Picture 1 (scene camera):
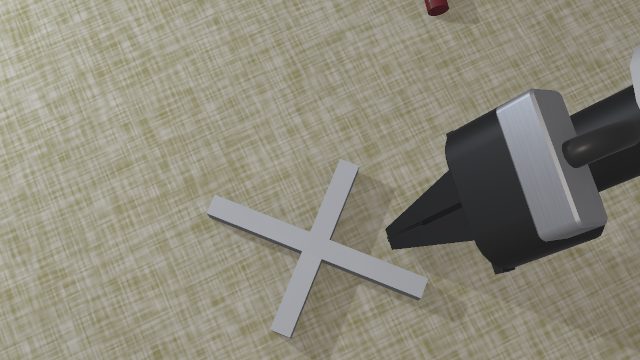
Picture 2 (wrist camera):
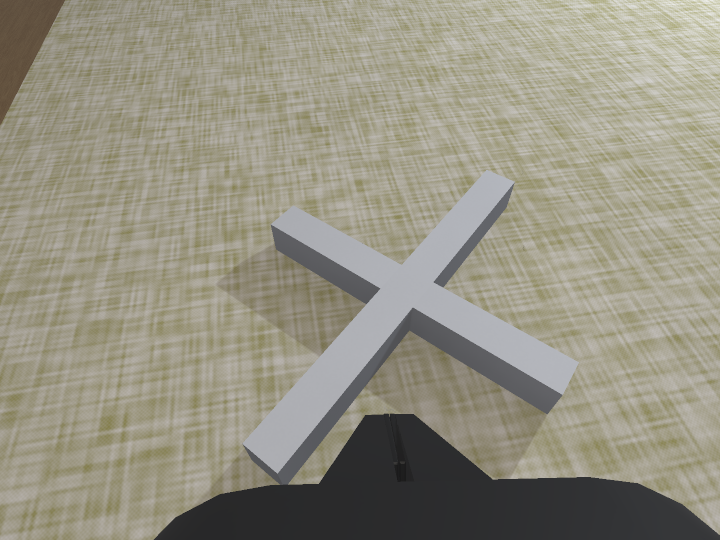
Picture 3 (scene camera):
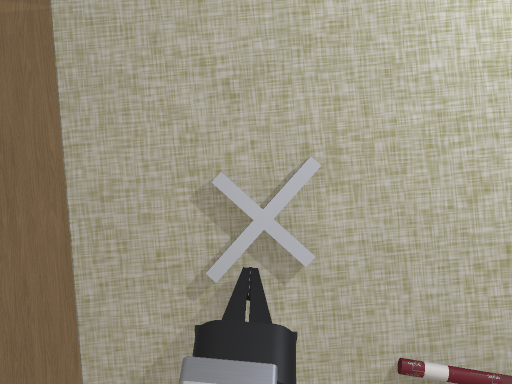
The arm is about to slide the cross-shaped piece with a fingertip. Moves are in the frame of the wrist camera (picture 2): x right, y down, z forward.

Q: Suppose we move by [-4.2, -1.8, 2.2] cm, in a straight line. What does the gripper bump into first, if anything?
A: The cross-shaped piece

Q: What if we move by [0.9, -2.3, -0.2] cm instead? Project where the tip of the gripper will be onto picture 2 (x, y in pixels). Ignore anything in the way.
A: [420, 360]
